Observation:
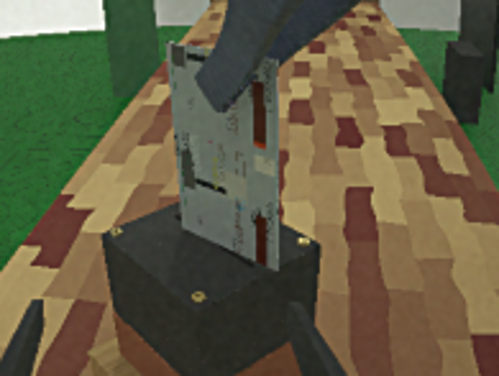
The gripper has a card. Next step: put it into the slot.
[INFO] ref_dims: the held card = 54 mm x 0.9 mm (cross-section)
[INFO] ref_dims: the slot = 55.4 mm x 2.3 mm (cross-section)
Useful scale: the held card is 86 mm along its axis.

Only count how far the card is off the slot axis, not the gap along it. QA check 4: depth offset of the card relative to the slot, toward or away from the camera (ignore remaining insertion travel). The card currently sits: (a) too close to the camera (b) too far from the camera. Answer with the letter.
a
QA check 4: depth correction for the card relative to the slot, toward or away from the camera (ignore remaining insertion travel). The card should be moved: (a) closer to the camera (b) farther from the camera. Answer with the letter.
b
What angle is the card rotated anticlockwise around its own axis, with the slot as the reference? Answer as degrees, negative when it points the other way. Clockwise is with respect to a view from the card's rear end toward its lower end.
9
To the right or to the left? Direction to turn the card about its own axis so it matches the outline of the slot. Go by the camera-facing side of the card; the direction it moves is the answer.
Left
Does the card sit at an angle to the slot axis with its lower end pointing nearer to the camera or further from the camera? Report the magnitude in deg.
Nearer, 1 degree
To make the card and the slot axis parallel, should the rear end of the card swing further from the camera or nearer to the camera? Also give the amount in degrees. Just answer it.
Nearer, 1 degree
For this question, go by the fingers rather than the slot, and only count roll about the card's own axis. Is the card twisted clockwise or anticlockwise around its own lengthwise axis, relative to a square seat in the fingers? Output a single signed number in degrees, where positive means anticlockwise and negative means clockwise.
6
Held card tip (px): [227, 248]
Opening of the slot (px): [211, 239]
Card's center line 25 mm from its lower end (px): [225, 196]
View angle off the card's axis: 57 degrees
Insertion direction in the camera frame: [0.09, 0.86, 0.51]
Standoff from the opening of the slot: 1 mm
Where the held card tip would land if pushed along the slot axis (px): [227, 249]
